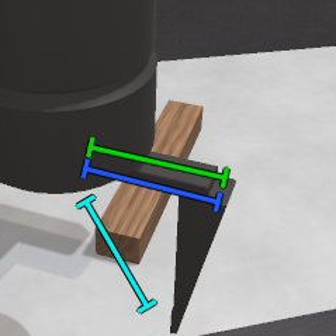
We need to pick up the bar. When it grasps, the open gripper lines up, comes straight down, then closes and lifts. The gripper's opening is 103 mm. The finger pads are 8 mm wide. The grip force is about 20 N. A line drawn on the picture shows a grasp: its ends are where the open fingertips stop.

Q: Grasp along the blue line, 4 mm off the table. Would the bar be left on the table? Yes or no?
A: No
